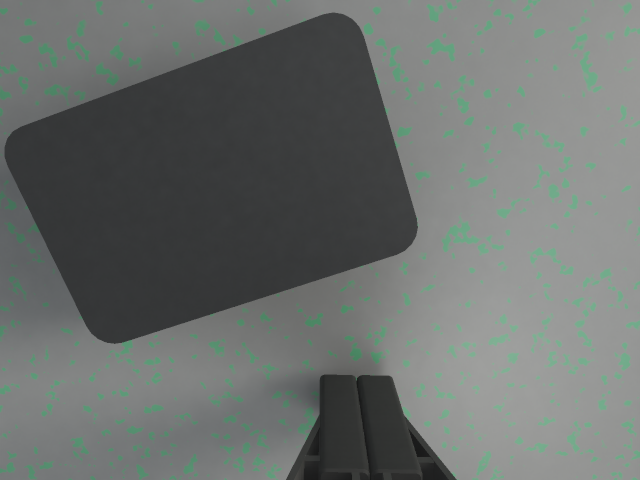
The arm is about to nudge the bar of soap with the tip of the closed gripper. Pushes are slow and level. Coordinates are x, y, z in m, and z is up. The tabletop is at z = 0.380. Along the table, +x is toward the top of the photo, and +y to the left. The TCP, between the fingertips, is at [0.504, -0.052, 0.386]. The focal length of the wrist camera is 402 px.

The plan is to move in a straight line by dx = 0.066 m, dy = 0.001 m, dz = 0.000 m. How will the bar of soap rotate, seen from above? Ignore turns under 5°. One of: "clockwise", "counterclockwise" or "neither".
counterclockwise

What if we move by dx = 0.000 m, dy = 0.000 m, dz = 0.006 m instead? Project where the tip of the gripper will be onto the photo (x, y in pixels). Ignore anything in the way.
[356, 415]
